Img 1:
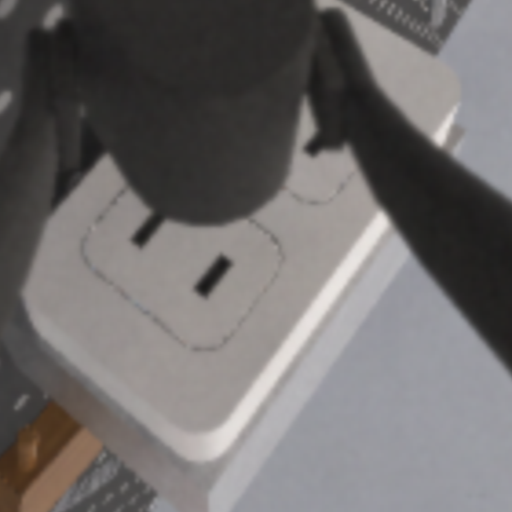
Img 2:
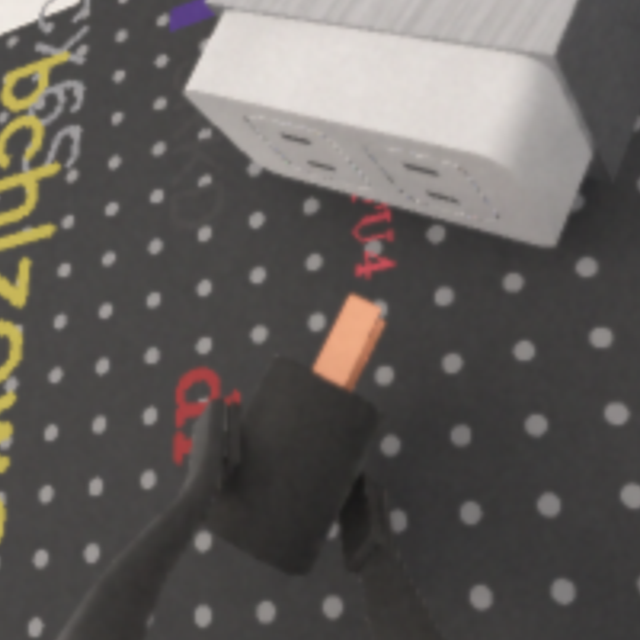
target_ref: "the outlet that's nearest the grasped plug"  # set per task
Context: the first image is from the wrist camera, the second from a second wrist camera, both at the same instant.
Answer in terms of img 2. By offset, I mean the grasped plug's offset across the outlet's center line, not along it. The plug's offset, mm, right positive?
-1.5 mm
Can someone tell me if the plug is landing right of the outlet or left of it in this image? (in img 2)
It's landing left of it.
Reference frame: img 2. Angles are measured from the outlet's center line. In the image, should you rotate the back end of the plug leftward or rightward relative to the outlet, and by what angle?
Rightward, 2.6°
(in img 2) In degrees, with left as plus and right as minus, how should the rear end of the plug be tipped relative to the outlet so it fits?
-2.6°
